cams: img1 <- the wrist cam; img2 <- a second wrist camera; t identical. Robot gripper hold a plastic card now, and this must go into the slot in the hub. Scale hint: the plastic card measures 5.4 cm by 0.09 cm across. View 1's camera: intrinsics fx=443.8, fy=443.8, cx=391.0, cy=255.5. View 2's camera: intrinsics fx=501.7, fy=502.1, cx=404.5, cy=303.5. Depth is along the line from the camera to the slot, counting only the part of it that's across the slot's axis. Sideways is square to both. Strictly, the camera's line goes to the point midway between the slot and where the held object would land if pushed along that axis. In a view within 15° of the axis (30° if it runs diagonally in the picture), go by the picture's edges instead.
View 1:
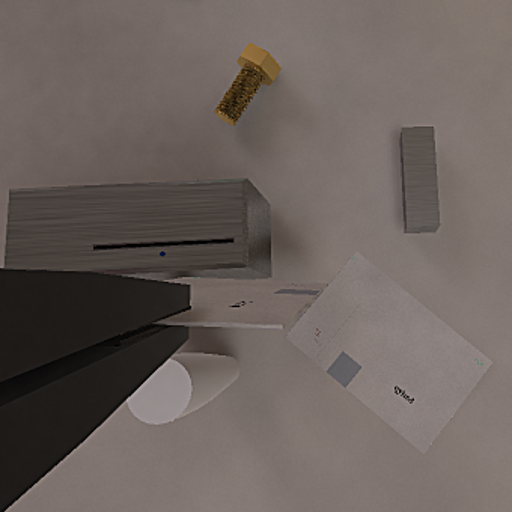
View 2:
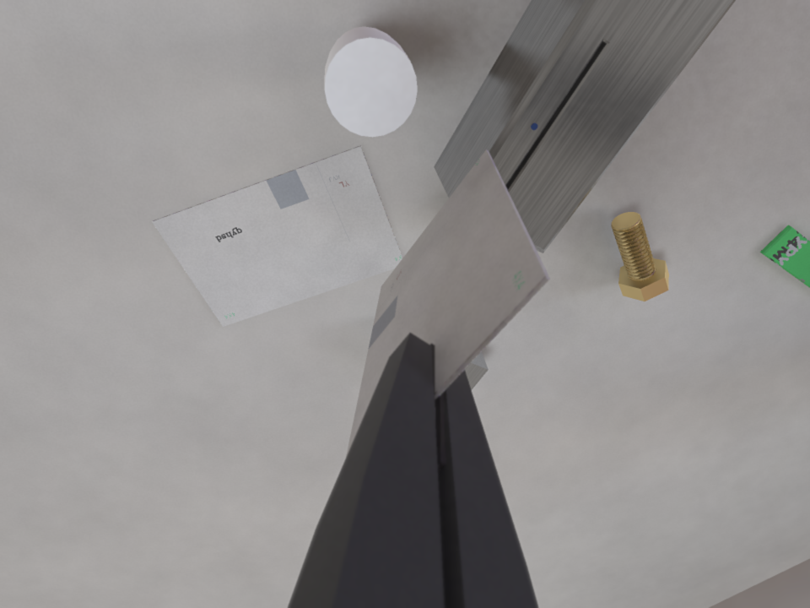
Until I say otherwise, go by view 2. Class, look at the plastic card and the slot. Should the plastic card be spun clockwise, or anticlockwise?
anticlockwise

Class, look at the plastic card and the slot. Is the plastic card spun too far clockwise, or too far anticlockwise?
clockwise

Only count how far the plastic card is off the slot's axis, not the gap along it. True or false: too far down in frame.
True

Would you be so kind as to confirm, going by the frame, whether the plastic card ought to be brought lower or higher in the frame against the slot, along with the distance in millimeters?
Higher, 25 mm

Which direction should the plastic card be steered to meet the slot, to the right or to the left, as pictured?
It should be steered to the right.

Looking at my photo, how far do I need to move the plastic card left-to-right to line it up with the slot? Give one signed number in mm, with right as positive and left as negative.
+34 mm

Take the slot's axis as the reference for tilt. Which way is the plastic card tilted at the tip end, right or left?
Right

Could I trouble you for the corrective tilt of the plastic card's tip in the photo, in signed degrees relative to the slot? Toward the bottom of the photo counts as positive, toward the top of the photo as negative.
-6°

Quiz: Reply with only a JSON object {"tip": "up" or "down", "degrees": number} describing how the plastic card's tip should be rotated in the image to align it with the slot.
{"tip": "up", "degrees": 6}
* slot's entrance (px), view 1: (162, 243)
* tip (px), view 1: (257, 281)
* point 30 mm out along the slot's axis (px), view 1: (120, 227)
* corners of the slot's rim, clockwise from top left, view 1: (94, 245), (230, 238), (230, 242), (94, 249)
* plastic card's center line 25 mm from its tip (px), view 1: (237, 287)
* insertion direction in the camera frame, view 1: [-0.04, 0.15, 0.99]
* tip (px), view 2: (431, 223)
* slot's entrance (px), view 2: (544, 133)
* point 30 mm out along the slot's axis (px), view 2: (585, 165)
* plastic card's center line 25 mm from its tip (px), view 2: (430, 254)
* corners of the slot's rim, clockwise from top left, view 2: (601, 44), (605, 47), (496, 208), (492, 206)
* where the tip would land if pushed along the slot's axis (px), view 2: (428, 215)
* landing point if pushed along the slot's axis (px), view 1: (261, 282)
